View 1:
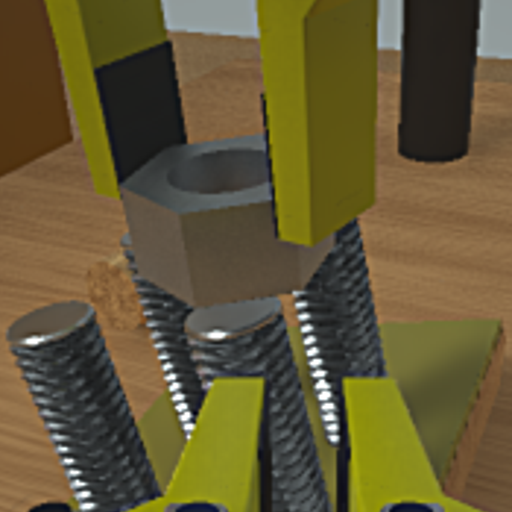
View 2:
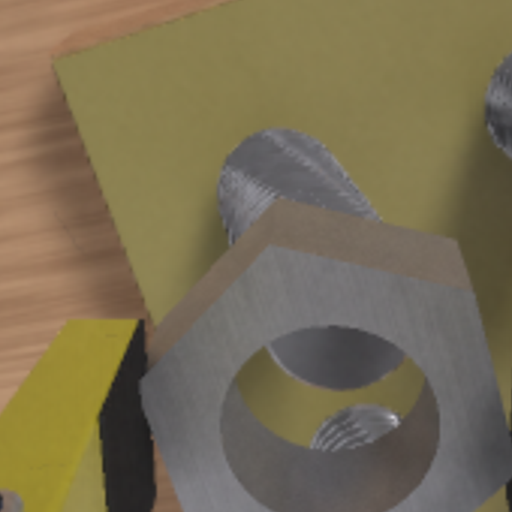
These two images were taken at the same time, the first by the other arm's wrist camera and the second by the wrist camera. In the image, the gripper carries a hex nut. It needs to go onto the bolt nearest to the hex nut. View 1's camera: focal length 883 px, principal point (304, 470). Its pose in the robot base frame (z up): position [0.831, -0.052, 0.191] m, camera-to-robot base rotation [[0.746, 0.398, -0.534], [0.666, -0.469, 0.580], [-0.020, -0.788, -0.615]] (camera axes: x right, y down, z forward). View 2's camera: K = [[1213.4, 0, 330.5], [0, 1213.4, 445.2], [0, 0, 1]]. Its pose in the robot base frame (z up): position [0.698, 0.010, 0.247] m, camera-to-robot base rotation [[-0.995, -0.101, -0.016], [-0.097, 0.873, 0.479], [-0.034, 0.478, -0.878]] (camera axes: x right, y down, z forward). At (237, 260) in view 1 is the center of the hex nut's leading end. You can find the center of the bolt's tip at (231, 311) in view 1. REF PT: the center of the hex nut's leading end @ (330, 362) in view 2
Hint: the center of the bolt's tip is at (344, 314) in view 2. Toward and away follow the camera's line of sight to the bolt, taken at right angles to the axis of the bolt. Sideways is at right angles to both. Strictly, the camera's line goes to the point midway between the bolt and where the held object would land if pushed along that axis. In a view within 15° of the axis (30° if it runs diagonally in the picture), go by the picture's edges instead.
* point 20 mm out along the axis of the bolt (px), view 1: (208, 227)
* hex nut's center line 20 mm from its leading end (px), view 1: (225, 172)
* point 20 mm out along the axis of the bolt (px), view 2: (373, 368)
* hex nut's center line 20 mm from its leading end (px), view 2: (330, 428)
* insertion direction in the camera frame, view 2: [-0.16, -0.42, 0.89]
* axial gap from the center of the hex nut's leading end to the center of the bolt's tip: 11.5 mm
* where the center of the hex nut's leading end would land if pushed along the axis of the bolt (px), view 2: (316, 332)
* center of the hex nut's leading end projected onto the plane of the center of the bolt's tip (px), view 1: (250, 308)
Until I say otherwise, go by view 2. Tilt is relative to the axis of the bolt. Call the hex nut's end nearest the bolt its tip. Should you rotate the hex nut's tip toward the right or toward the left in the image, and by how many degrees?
Toward the left, 9°
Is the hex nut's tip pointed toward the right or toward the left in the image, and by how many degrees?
Toward the right, 9°
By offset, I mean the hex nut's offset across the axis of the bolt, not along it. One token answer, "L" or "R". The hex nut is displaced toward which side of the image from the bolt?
L
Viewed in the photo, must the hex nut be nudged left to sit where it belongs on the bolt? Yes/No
No
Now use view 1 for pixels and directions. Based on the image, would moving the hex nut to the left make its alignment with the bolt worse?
No
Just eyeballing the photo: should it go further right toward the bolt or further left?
It should go further left.
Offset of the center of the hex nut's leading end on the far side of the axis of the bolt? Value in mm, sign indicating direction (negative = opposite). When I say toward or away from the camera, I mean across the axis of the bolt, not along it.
-1.2
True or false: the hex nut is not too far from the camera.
True
